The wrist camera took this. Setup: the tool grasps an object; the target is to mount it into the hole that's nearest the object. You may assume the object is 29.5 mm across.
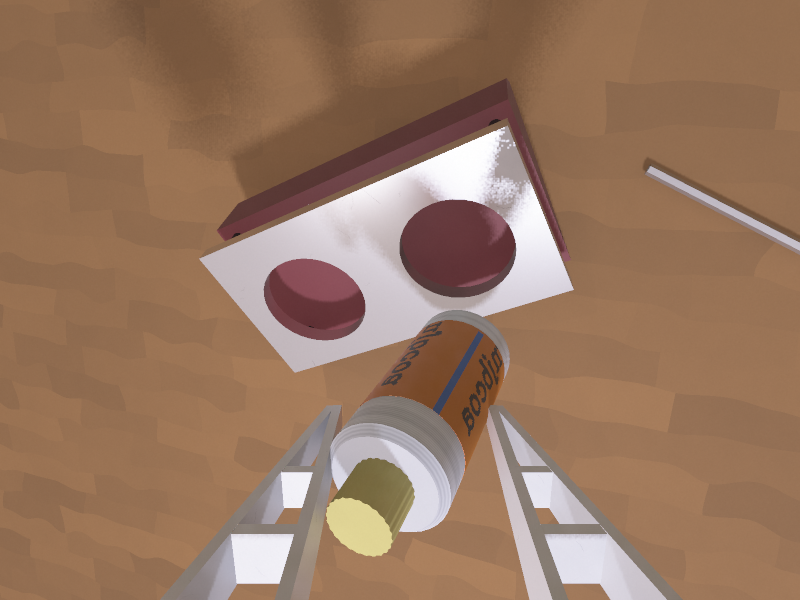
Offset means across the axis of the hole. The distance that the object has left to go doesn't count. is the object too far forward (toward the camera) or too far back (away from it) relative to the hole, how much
too far back, 20 mm

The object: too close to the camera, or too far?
Too far

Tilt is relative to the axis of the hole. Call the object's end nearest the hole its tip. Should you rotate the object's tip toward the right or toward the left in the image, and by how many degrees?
Toward the left, 15°

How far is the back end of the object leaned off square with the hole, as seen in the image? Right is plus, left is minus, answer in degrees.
-15°

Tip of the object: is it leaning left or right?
Right.

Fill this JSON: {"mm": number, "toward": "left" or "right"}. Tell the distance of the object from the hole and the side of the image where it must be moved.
{"mm": 5, "toward": "left"}

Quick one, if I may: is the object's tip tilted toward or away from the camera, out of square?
Away

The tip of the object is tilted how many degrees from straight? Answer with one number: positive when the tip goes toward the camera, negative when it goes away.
-13°
